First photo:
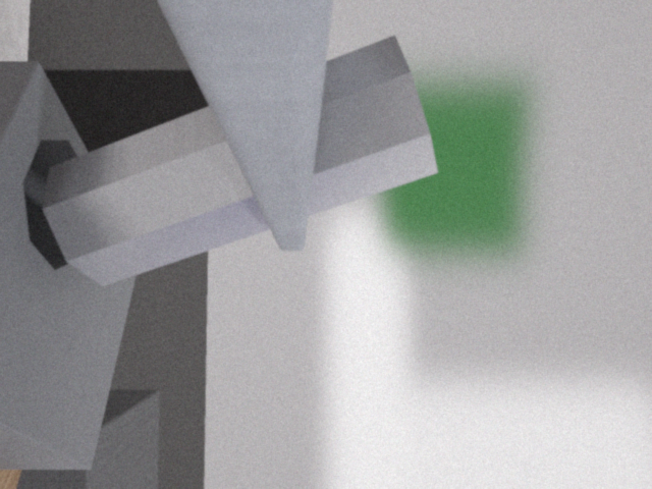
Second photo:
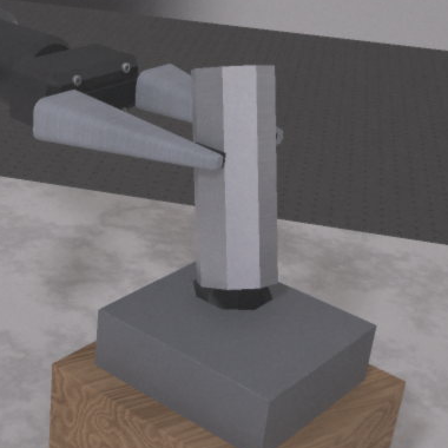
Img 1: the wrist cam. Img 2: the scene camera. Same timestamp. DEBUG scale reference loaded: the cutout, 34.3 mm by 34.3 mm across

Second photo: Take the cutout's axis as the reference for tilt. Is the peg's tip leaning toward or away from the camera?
It's leaning toward the camera.
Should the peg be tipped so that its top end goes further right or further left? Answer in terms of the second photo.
right
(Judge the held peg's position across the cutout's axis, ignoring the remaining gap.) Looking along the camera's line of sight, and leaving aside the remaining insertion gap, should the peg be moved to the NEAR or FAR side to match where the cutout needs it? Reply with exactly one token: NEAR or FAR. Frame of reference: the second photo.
FAR
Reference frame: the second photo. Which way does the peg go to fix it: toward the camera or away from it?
Away from the camera, 5.4 mm.
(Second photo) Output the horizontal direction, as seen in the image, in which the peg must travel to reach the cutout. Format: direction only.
left
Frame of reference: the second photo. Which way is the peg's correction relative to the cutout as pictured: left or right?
Left
